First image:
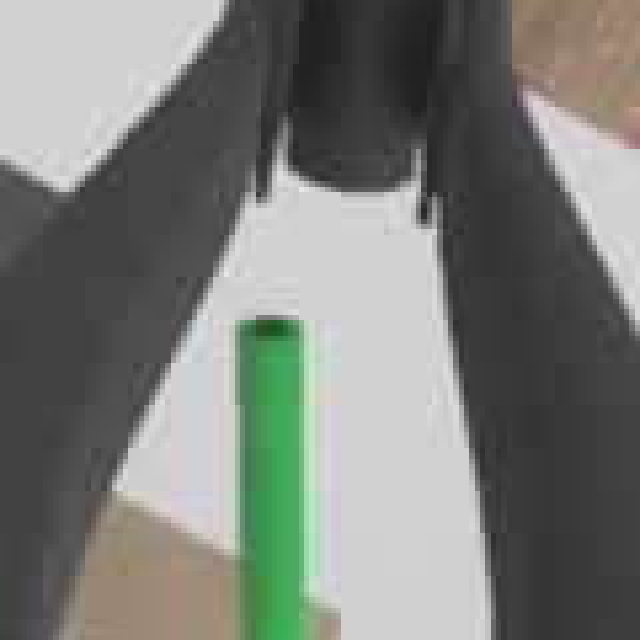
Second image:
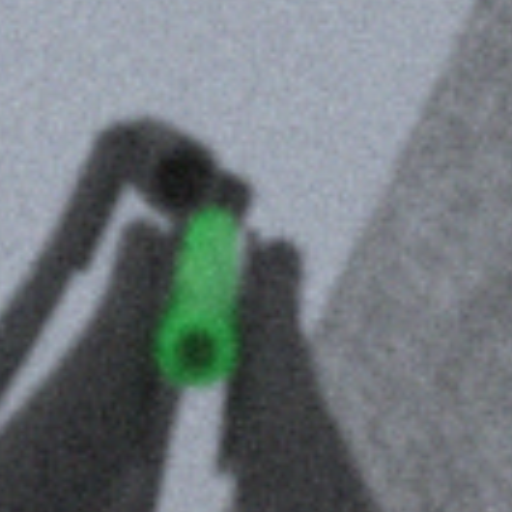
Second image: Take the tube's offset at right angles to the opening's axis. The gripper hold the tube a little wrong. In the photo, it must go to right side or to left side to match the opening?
Left side

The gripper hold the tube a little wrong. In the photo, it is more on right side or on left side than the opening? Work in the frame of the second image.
Right side

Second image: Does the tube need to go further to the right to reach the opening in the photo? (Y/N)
N

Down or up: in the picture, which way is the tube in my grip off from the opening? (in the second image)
down

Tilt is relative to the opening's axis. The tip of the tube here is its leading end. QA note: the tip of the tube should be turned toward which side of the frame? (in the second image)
Left

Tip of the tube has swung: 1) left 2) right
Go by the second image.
2
